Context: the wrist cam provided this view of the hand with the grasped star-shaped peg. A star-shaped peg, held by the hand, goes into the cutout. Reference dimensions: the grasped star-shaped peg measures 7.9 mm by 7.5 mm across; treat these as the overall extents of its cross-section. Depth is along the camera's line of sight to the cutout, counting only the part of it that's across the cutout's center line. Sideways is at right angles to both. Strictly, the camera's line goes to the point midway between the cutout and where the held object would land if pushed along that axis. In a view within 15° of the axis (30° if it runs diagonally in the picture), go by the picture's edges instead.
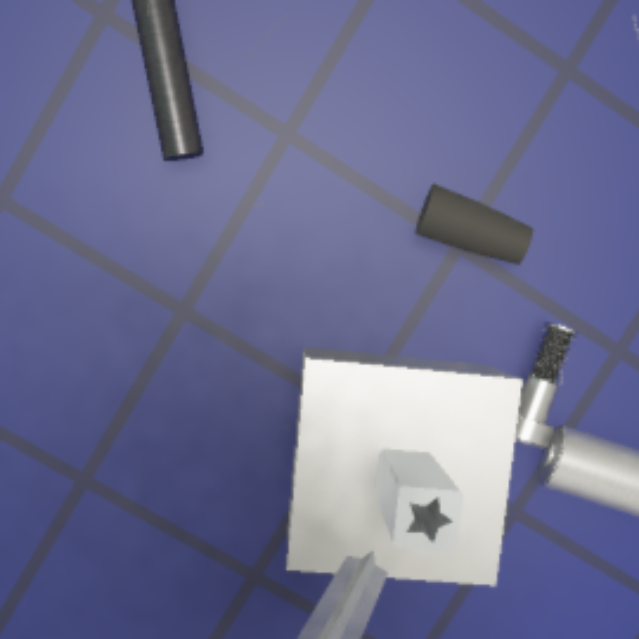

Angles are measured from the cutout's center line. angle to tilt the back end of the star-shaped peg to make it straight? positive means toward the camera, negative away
-5°

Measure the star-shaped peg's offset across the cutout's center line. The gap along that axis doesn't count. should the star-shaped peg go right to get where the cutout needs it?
yes

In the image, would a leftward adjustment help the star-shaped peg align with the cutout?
No

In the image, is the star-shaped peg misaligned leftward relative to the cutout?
Yes

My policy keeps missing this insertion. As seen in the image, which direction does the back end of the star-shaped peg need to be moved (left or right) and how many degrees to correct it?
Right, 11 degrees
